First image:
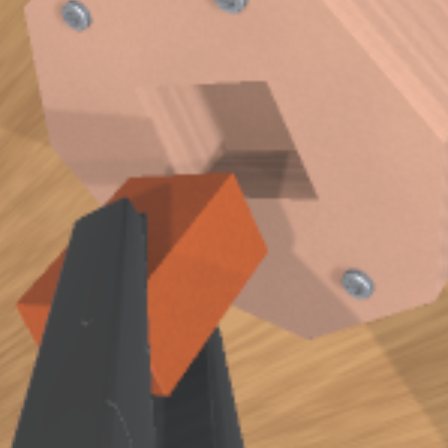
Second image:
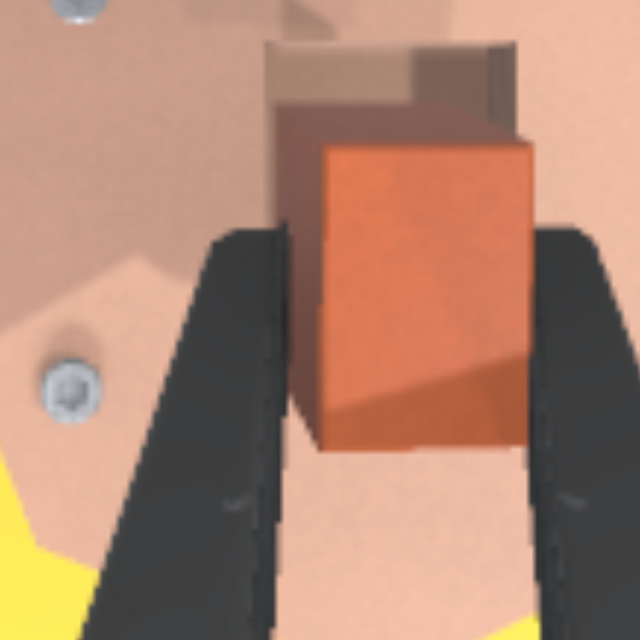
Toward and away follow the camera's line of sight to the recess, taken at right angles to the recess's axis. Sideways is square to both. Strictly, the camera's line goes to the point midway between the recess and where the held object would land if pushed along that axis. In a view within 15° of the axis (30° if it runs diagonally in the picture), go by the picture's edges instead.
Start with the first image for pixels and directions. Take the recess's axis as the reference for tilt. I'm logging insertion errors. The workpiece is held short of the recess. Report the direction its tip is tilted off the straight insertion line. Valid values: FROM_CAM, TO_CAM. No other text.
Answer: FROM_CAM
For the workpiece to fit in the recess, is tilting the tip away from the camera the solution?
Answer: No
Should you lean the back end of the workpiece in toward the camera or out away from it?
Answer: away
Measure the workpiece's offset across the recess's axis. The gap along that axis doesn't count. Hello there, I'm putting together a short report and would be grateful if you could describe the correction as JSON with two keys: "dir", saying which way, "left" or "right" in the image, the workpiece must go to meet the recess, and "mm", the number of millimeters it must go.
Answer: {"dir": "left", "mm": 3}
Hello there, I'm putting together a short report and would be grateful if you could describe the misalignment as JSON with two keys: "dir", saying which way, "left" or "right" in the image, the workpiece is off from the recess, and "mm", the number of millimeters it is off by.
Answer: {"dir": "right", "mm": 3}
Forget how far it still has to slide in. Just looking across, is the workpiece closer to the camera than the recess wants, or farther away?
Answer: farther away
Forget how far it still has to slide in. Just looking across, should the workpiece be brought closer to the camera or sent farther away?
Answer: closer
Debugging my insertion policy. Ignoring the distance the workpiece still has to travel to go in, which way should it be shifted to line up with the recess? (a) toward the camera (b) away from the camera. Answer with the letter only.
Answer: a
